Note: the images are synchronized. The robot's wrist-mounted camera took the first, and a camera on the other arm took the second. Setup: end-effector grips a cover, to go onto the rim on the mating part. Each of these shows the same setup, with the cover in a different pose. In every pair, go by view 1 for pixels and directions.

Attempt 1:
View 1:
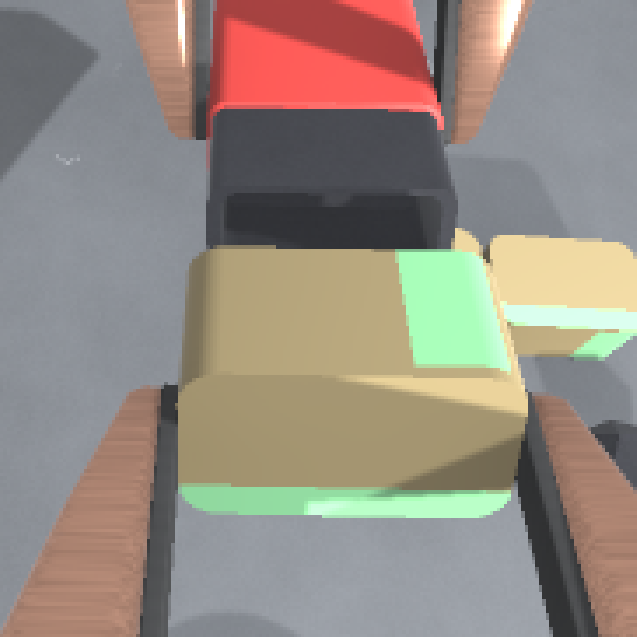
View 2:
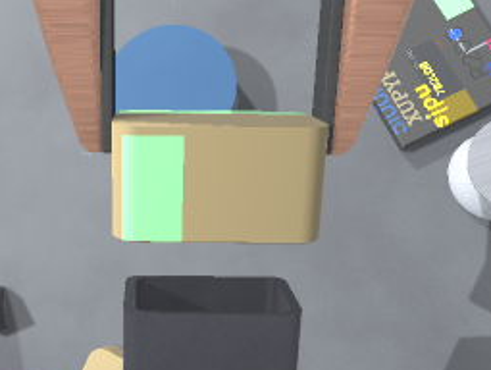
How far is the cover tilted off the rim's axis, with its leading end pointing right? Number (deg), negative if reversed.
0

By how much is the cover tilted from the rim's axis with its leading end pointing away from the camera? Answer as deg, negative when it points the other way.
0

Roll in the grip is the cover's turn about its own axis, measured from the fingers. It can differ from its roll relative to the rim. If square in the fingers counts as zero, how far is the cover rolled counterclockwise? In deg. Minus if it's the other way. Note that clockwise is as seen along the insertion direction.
0
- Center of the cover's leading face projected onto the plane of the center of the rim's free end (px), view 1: (330, 241)
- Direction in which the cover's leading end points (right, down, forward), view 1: [0.02, -0.51, 0.86]

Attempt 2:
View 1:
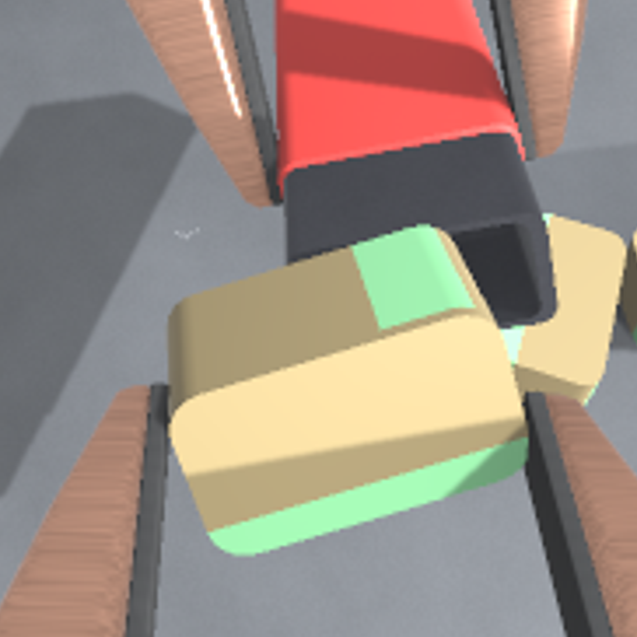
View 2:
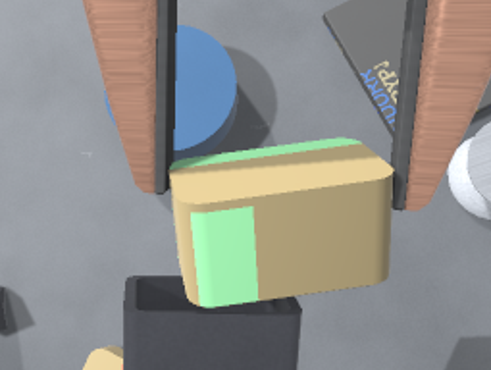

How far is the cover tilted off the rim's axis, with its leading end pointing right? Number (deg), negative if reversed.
-7

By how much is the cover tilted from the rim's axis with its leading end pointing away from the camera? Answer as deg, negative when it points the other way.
9

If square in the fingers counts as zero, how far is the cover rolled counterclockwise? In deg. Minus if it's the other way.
18
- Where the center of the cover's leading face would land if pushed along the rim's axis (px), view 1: (322, 300)
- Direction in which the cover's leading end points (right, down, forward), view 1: [-0.07, -0.32, 0.94]

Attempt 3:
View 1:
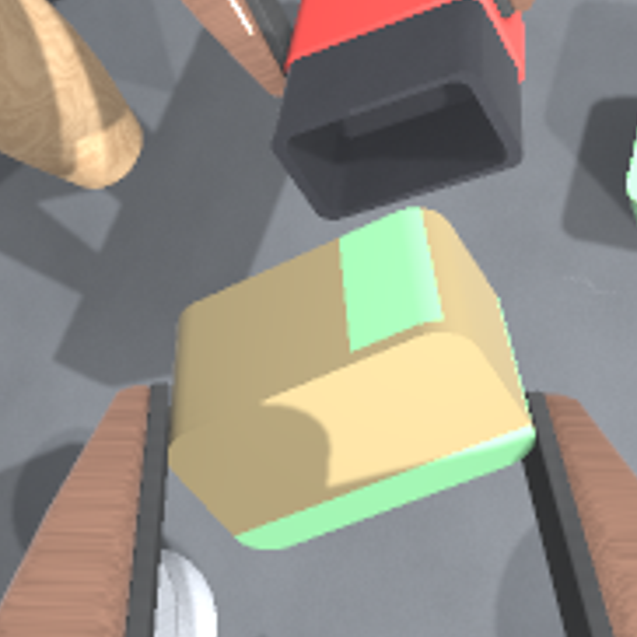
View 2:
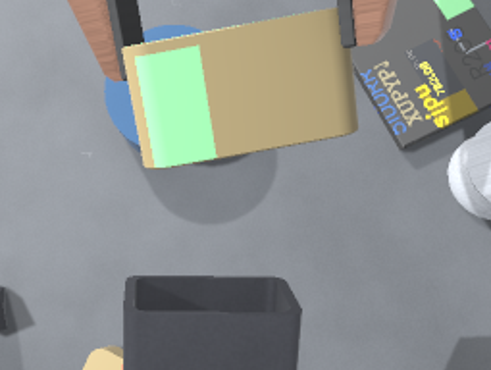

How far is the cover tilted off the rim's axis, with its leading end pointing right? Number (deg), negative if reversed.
-9

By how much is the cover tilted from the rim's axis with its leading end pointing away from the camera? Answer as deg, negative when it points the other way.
6

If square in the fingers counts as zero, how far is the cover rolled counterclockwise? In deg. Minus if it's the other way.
32
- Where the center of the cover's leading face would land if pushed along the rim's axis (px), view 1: (359, 156)
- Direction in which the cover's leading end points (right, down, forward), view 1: [0.02, -0.51, 0.86]

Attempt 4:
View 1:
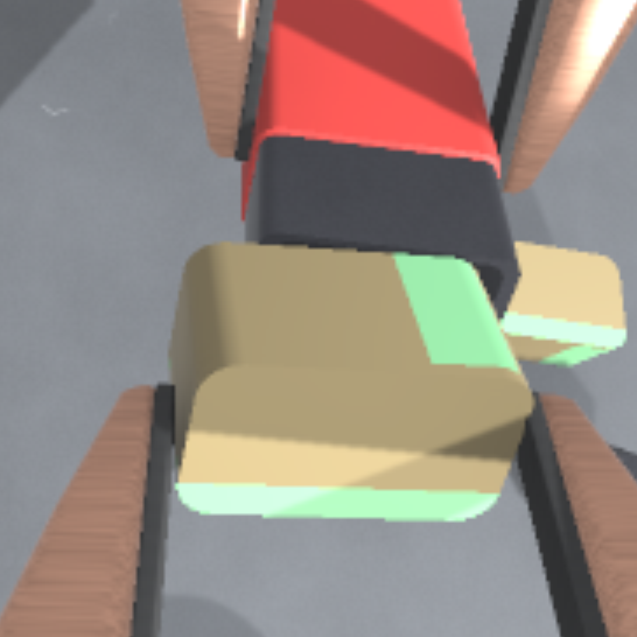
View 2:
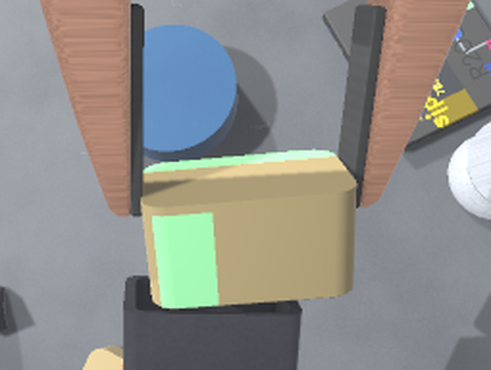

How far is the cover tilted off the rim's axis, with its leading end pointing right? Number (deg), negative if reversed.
-8

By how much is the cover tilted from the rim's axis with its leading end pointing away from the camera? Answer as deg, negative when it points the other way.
6

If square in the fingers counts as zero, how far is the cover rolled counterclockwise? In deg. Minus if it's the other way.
-9
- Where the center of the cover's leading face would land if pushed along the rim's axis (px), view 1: (321, 293)
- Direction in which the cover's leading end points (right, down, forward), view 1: [-0.10, -0.48, 0.87]

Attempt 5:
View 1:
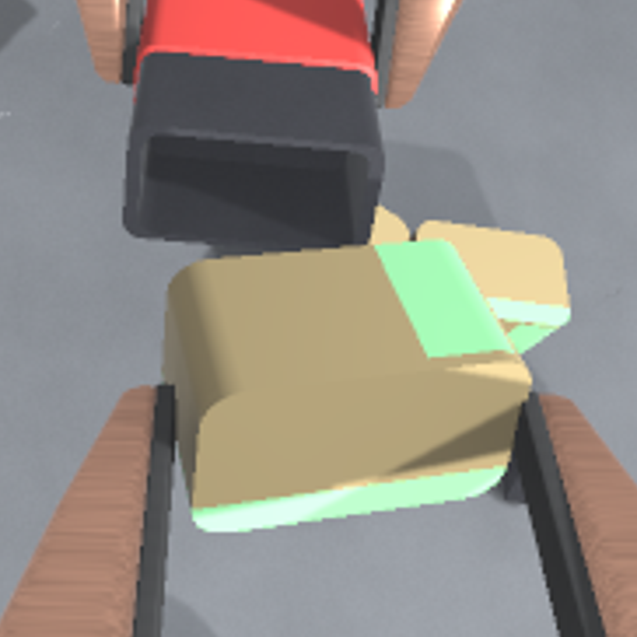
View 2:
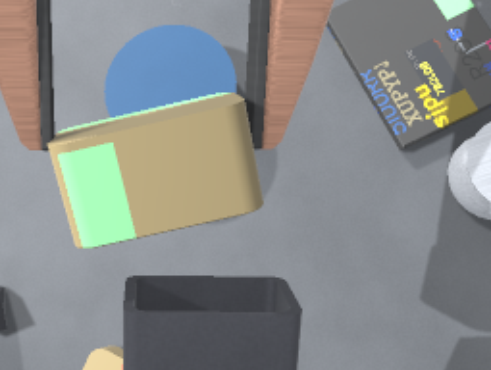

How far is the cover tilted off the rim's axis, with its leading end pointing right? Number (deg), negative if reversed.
-13

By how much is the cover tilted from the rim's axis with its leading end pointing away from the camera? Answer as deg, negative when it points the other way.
-2

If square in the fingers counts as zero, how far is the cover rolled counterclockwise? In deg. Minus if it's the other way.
-4
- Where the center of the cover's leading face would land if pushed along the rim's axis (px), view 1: (306, 243)
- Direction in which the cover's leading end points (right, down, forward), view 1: [-0.21, -0.51, 0.83]
